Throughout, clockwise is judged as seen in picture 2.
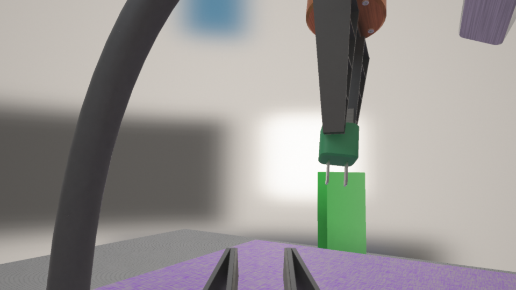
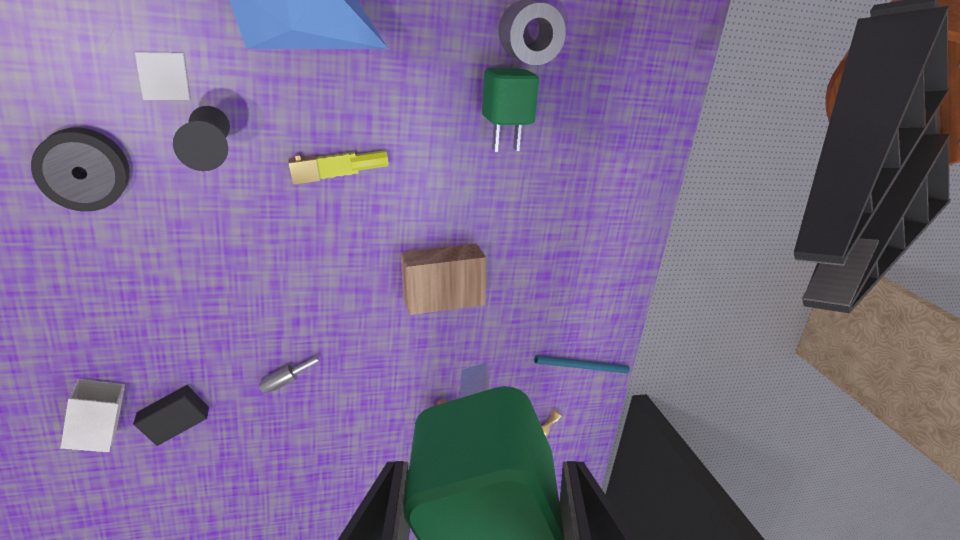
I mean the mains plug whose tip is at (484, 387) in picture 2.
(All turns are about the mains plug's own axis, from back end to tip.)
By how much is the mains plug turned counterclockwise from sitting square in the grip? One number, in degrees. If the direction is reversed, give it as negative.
21
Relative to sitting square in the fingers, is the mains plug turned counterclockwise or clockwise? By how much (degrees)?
counterclockwise, 21°
